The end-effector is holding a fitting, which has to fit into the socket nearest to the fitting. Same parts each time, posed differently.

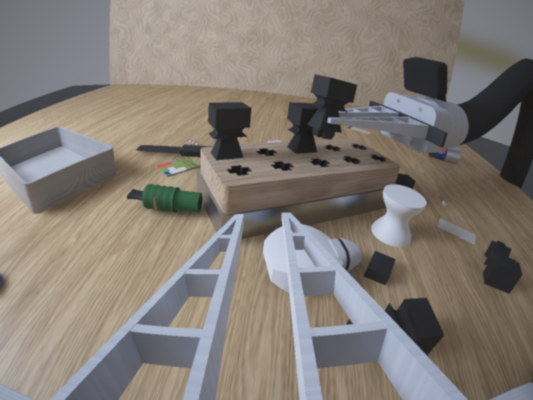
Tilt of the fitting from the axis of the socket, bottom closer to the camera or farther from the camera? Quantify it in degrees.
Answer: Closer, 6°

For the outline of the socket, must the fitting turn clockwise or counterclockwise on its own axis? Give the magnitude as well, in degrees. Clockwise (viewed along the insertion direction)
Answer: Counterclockwise, 1°

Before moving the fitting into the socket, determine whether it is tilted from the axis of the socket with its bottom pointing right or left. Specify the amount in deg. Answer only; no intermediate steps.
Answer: Left, 3°
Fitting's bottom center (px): [322, 136]

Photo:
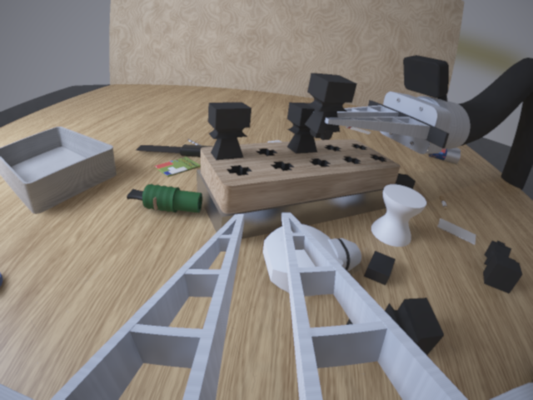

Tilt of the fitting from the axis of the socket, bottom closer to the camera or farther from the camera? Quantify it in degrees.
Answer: Farther, 6°

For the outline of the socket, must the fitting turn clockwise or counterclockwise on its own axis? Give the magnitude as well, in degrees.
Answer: Clockwise, 2°

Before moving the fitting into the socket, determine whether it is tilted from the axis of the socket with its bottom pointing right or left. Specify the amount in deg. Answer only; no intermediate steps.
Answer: Left, 3°
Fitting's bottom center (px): [320, 135]

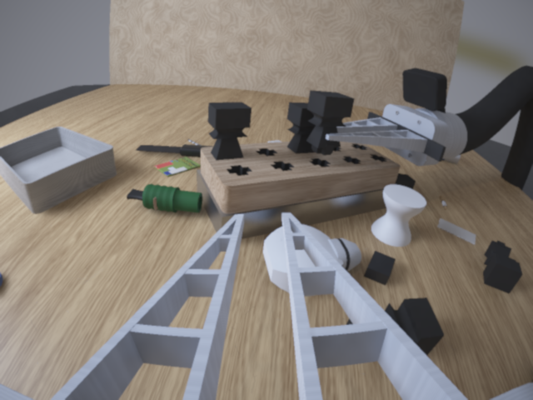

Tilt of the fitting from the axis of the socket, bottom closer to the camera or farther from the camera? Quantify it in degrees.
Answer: 0°

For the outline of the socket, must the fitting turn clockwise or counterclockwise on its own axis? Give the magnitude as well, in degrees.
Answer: 0°

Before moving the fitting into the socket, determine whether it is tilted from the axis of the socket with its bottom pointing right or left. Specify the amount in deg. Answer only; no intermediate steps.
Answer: 0°
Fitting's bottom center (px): [322, 151]

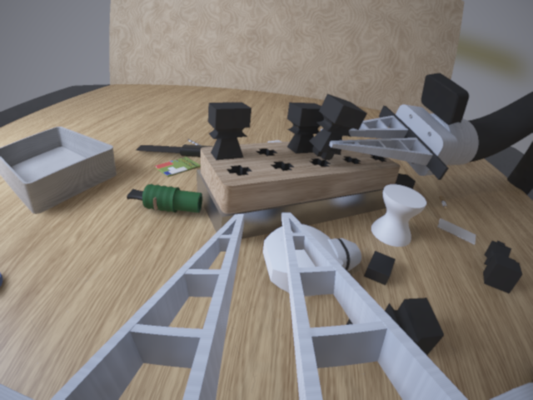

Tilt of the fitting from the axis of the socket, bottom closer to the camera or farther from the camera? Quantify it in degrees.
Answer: 0°

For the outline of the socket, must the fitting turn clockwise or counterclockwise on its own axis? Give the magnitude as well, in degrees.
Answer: Clockwise, 1°

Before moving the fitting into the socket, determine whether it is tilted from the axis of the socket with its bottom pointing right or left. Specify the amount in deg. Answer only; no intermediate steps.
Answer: Left, 15°
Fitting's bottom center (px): [321, 155]

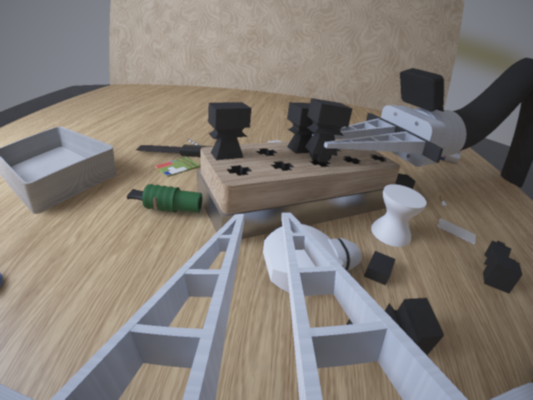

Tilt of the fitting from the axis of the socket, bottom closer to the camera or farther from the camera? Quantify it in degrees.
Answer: Closer, 2°

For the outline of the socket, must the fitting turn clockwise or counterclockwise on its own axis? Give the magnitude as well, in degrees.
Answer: Counterclockwise, 12°

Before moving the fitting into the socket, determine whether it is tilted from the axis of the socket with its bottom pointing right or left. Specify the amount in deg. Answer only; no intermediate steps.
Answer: Left, 2°
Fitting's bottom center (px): [319, 158]

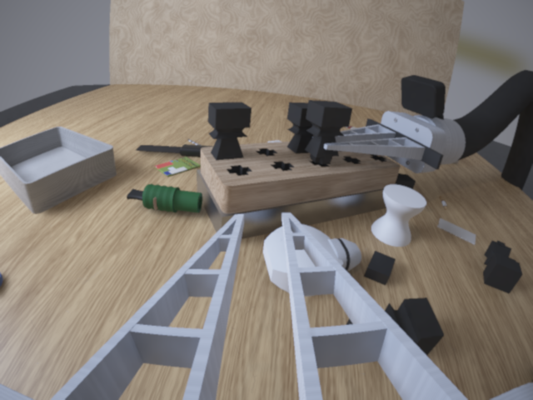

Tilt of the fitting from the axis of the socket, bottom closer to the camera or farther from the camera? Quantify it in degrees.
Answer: 0°

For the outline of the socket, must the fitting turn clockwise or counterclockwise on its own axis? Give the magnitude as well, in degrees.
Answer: 0°

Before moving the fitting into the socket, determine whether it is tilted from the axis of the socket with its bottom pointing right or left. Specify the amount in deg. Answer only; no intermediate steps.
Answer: 0°
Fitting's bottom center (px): [320, 160]
